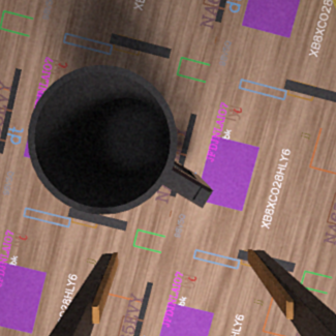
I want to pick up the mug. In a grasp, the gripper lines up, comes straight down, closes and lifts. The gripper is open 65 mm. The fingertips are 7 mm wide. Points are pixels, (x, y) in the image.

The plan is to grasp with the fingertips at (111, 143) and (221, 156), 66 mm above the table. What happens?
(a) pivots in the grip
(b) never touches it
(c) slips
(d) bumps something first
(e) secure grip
e
